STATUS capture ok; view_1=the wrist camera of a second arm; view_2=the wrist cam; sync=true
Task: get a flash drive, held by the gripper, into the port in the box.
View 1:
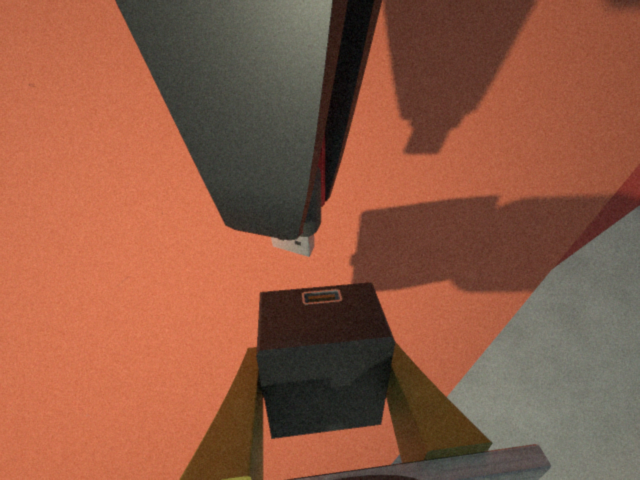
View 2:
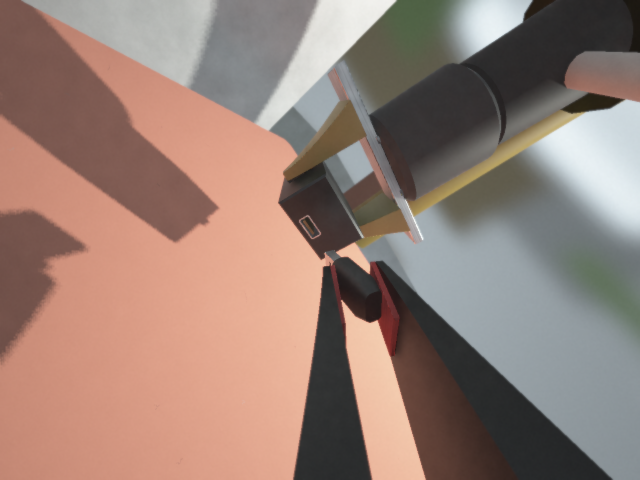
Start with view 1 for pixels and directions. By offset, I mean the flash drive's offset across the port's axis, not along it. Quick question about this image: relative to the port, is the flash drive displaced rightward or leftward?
It's displaced leftward.

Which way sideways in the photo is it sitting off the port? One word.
left

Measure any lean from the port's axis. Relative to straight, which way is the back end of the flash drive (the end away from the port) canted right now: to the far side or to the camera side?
Camera side

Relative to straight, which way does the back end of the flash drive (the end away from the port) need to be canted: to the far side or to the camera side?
Far side

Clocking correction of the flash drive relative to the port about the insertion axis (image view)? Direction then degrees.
CCW 27 deg

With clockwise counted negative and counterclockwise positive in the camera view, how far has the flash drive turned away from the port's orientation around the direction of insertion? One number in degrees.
-27°

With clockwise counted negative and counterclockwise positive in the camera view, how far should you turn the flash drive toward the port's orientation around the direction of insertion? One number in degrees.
+27°

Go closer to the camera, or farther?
Farther.
